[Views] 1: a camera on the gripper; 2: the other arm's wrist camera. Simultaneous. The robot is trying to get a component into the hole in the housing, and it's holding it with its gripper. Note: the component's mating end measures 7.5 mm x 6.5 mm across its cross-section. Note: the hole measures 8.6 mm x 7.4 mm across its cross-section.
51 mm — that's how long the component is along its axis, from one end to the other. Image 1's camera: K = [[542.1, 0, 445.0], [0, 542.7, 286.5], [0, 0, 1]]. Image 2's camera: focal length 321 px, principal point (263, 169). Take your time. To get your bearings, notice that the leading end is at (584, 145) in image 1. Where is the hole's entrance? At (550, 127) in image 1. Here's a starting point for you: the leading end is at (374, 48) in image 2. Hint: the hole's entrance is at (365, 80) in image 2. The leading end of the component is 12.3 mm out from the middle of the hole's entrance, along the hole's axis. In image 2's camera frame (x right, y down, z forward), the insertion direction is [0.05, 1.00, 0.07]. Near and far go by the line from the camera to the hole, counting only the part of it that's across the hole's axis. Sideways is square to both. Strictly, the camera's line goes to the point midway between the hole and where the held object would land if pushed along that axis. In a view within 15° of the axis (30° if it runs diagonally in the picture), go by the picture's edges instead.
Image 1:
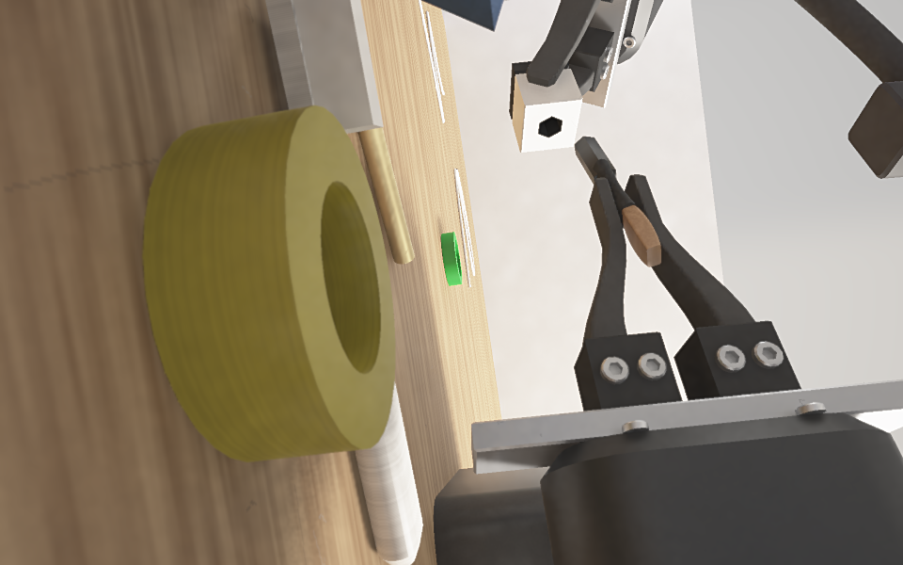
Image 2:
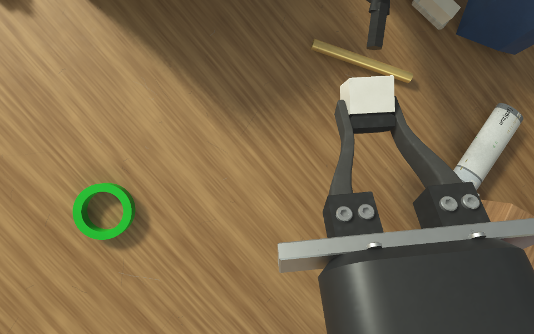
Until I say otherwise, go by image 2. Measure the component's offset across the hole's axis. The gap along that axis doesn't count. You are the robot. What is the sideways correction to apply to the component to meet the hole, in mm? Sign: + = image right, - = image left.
-4 mm
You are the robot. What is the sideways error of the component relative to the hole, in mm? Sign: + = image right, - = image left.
+4 mm
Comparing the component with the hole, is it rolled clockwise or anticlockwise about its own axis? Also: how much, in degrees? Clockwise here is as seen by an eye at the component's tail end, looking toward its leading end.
14 degrees anticlockwise
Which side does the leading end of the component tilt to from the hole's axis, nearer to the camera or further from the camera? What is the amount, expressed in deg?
1 degree further
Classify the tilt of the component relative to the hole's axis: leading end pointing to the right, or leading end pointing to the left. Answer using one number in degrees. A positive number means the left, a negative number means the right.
10
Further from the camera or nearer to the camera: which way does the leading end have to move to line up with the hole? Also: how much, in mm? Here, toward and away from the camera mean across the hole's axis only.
7 mm further
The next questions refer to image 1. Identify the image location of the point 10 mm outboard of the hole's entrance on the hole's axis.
(557, 148)
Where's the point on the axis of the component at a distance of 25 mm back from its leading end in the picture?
(615, 193)
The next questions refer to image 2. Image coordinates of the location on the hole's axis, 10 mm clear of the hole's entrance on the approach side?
(364, 58)
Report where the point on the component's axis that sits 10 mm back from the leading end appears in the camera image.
(377, 24)
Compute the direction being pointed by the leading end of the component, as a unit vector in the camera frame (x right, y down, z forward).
[-0.10, 0.99, 0.13]
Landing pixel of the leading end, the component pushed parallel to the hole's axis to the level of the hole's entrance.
(375, 76)
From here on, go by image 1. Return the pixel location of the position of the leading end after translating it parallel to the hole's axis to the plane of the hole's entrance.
(574, 119)
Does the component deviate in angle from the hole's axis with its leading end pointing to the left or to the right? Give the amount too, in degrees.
7 degrees left
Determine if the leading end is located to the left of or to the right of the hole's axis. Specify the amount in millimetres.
8 mm right
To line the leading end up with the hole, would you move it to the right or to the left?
Left
